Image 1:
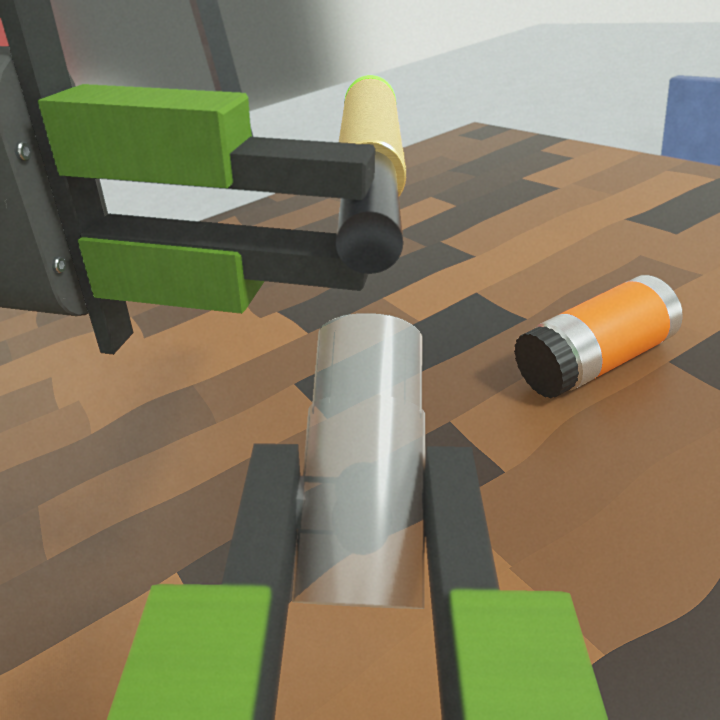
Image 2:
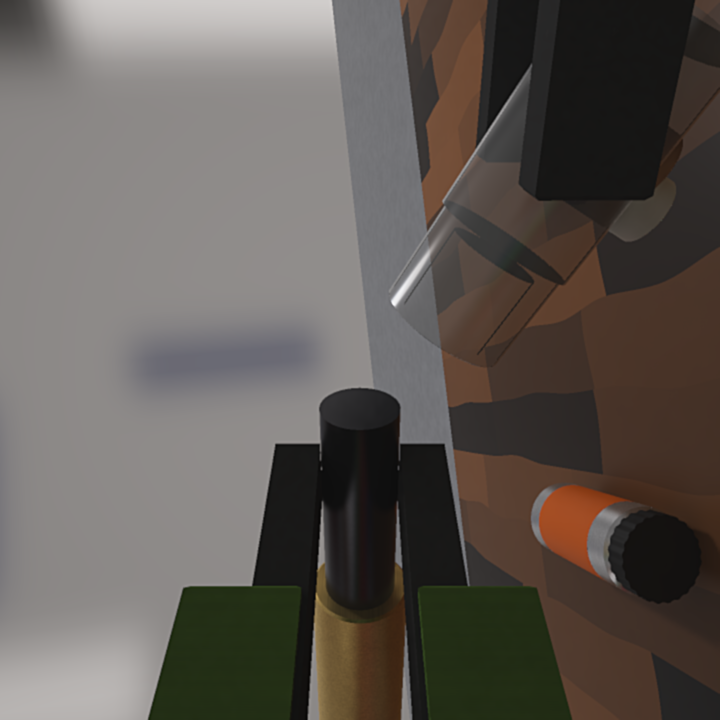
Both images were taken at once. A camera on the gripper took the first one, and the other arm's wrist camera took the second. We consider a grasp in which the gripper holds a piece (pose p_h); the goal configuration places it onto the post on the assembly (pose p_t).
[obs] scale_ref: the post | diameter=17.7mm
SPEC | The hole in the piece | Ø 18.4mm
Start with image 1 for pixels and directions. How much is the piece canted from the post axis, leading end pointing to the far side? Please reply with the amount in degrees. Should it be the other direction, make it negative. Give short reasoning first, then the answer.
If it were straight, the piece would be seen about 34° from end-on
It's seen about 64° from end-on
Its rear end leans 64 - 34 = 30° to the far side, so its leading end points to the near side
Answer: -30
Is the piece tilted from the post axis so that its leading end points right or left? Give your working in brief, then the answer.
Leading end at (370, 337)
50 mm back along its center line: (360, 542)
If it were straight, that would be at (369, 487)
The difference has a component of 9.3 px left
At about 4.96 px/mm, that's 9.3 / 4.96 = 1.9 mm
Its rear end leans asin(1.9 / 50) = 2° that way, so its leading end points right
Answer: Right
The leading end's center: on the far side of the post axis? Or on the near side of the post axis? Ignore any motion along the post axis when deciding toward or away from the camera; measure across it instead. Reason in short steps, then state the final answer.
Image 1: leading end at (370, 337), post at (369, 243)
Image 2: leading end at (442, 326), post at (359, 407)
Let g be the gap along the axis, d the offset away from image 1's camera, and s the offset to the right in image 1
s ≈ 0.2 mm
In image 1 it looks 23.2 mm out along the axis: 0.42 g + 0.91 d = 23.2
In image 2 it looks 16.4 mm out along the axis: 0.86 g + 0.01 d + 0.51 s = 16.4
Solving: g = 18.8 mm, d = 16.8 mm
Answer: Far side
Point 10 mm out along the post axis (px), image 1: (369, 260)
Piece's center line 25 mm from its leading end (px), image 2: (518, 220)
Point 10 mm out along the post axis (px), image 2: (359, 366)
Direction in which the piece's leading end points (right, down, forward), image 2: [-0.51, 0.76, 0.41]
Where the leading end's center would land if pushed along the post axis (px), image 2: (437, 406)
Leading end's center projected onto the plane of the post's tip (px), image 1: (370, 299)
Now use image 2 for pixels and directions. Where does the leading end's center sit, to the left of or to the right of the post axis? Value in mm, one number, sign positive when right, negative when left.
16.8
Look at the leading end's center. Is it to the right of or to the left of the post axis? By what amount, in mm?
Right, 16.8 mm
